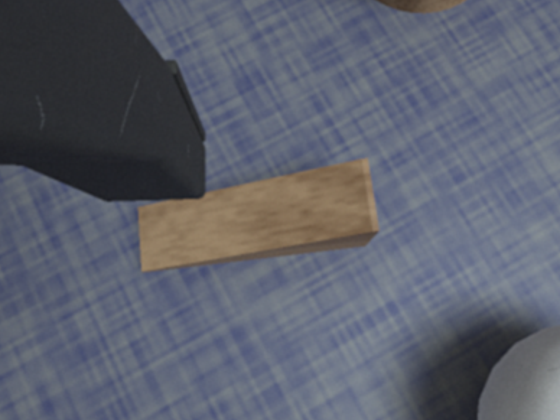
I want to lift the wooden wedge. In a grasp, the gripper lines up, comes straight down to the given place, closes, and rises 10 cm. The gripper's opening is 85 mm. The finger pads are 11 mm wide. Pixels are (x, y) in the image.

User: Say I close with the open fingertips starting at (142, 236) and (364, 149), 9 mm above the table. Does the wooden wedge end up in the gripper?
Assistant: No
